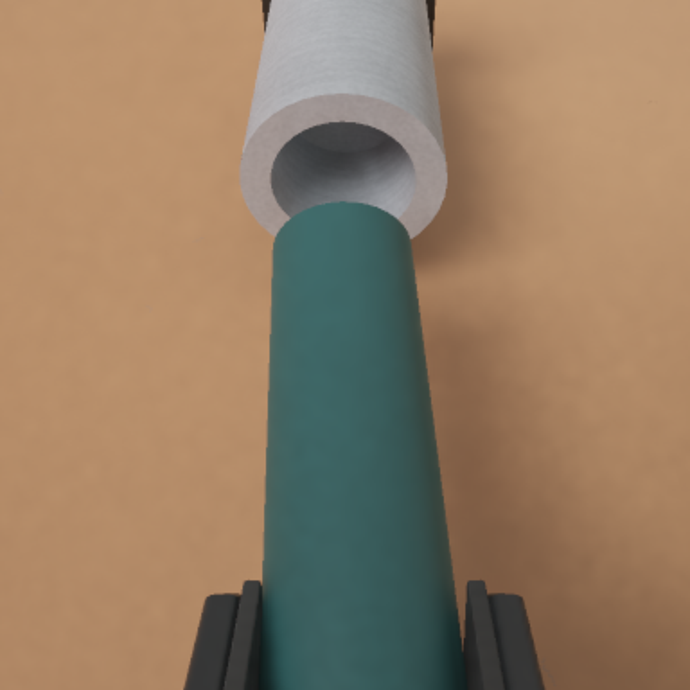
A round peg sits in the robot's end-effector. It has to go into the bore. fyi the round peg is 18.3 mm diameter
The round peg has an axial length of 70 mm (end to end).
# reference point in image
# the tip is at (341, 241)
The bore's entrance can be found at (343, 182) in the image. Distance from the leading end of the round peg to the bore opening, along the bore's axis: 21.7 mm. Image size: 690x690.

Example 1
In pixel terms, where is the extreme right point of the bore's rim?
(415, 185)
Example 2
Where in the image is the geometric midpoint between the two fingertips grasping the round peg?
(364, 628)
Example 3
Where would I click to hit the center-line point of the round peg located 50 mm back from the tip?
(360, 640)
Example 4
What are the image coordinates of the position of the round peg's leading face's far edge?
(340, 277)
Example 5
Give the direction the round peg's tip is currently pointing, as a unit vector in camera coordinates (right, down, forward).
[-0.05, -0.71, 0.70]
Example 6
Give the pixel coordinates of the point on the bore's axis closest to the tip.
(340, 278)
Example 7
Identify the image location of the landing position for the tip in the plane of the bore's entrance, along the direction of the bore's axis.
(344, 146)
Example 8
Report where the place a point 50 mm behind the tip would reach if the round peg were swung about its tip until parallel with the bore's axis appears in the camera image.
(330, 621)
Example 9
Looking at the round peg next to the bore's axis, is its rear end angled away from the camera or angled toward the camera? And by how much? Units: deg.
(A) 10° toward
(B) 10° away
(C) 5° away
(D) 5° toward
C
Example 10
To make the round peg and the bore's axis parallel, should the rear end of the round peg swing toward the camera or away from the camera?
Toward
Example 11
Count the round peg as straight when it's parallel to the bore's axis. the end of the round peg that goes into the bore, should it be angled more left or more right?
right
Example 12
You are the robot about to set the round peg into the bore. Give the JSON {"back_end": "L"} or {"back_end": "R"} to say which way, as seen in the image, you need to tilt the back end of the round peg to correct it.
{"back_end": "L"}
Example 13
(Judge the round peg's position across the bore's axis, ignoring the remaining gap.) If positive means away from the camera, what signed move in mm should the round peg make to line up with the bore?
+7.0 mm
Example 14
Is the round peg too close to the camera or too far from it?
Too close
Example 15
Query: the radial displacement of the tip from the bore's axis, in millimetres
7.0 mm
